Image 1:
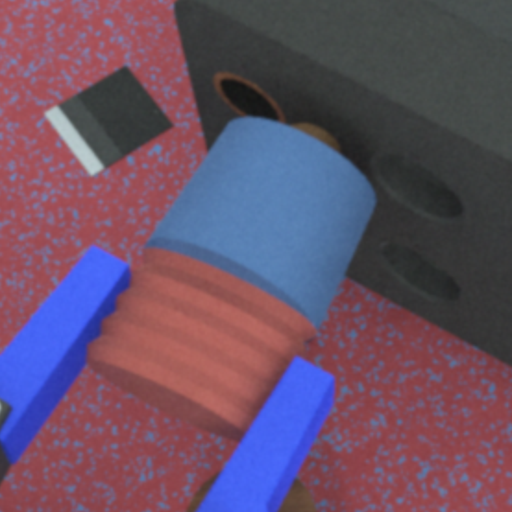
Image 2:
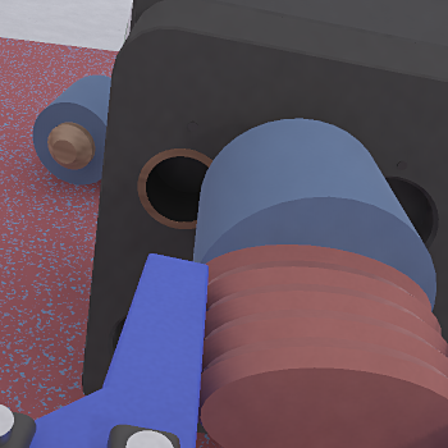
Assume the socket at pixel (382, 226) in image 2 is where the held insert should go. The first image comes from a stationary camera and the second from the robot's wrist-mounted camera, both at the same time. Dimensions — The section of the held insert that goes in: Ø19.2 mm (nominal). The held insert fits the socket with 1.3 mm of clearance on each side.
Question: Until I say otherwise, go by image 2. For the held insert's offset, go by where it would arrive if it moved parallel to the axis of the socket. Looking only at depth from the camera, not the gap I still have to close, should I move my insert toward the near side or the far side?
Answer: Toward the far side.

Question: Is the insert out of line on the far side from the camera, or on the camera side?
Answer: On the camera side, 15.5 mm.

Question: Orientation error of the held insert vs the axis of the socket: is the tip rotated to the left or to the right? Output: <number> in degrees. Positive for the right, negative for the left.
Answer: -4

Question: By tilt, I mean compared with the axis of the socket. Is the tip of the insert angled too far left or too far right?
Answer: Too far left

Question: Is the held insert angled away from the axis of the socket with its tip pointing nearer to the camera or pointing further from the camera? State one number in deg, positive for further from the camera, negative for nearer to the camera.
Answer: -4

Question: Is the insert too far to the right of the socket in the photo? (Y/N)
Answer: N

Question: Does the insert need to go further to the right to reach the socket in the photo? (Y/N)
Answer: Y
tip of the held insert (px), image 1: [317, 137]
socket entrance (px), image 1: [417, 189]
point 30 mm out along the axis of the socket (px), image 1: [342, 299]
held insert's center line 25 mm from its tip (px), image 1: [262, 233]
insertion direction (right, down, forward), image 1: [0.50, -0.74, 0.44]
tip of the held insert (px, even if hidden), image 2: [286, 182]
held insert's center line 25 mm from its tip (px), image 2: [301, 252]
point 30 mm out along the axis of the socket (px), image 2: [403, 308]
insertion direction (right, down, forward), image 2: [0.03, -0.51, 0.86]
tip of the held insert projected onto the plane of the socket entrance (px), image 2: [286, 175]
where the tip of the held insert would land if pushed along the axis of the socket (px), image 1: [326, 125]
